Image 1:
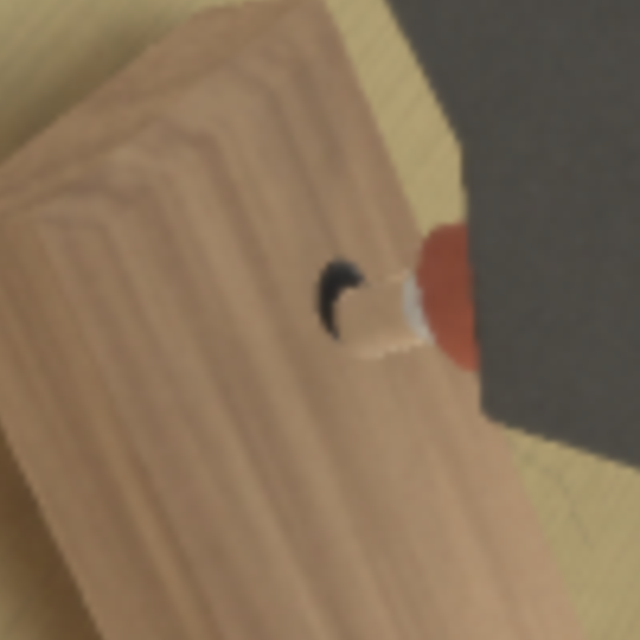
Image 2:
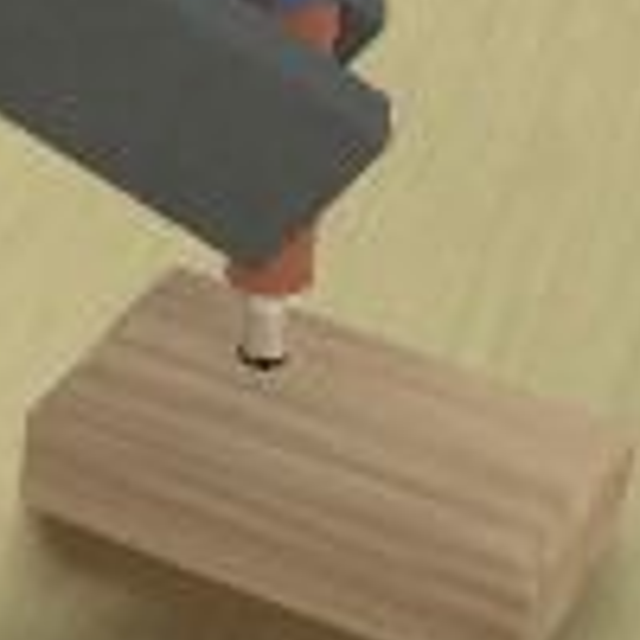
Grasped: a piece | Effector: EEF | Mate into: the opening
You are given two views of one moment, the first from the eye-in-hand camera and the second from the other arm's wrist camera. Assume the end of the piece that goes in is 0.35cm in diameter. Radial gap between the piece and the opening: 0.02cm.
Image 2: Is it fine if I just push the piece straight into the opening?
No. Tilt the piece's tail end 2.5° right and 7.9° to the near side, pivoting on its tip. Move the piece 1.5 mm to the far side. Then guide it straight in.
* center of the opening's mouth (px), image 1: [343, 300]
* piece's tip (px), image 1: [356, 323]
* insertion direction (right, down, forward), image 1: [-0.80, 0.04, 0.59]
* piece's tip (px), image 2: [263, 350]
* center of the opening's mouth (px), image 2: [261, 354]
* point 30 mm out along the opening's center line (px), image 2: [303, 28]
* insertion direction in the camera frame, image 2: [-0.12, 0.93, 0.34]
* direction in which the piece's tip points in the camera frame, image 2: [-0.08, 0.98, 0.21]
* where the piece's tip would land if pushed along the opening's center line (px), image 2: [261, 364]
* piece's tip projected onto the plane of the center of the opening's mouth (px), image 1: [334, 325]

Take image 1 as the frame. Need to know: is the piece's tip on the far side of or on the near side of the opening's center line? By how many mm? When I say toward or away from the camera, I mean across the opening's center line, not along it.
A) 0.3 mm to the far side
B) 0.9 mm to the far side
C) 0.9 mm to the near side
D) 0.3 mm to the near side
C

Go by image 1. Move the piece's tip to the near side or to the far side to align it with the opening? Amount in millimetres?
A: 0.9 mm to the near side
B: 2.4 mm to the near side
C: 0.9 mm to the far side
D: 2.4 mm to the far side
C
